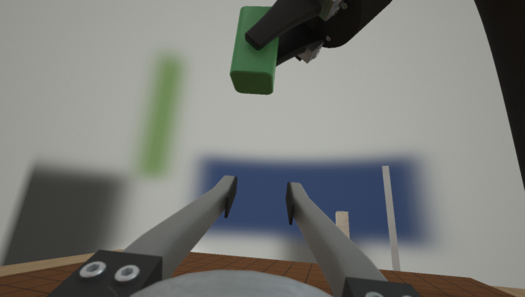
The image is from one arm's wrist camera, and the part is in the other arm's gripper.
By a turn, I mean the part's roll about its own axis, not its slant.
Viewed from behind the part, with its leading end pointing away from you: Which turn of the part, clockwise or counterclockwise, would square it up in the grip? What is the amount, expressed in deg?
counterclockwise, 8.6°
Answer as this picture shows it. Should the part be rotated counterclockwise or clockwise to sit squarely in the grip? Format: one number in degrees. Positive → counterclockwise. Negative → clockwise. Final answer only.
-8.6
